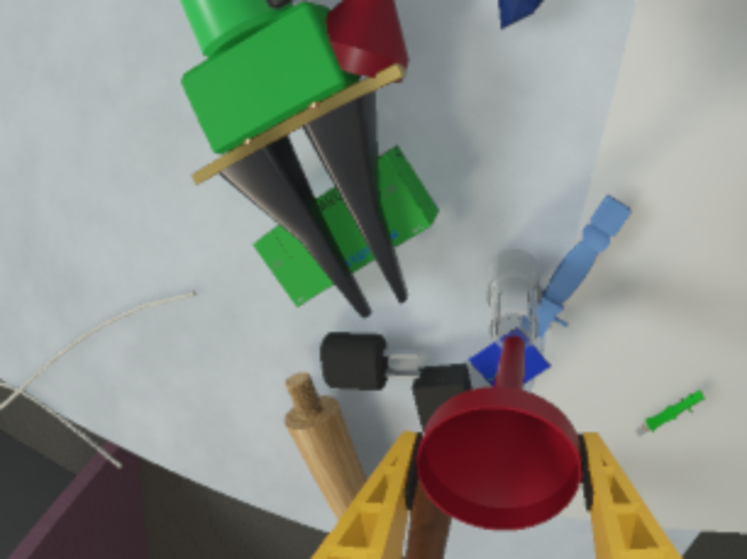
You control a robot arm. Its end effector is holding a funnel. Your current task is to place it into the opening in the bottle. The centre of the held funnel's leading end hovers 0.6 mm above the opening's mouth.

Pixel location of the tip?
(514, 345)

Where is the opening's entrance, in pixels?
(514, 329)

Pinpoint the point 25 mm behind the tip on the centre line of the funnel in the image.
(510, 375)

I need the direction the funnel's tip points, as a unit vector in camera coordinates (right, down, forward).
[0.07, -0.31, 0.95]

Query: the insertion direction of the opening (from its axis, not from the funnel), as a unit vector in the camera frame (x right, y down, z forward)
[0.01, -0.33, 0.94]

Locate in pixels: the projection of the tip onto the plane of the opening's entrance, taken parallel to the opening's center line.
(514, 344)

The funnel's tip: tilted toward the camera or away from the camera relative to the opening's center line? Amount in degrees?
Away, 1°

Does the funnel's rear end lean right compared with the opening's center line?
No

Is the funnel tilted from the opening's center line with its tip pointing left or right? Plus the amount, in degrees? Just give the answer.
Right, 3°

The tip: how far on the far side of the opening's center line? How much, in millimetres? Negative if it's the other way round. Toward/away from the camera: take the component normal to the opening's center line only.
6.8

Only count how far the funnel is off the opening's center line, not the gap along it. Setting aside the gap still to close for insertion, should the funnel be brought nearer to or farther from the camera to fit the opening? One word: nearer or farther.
nearer
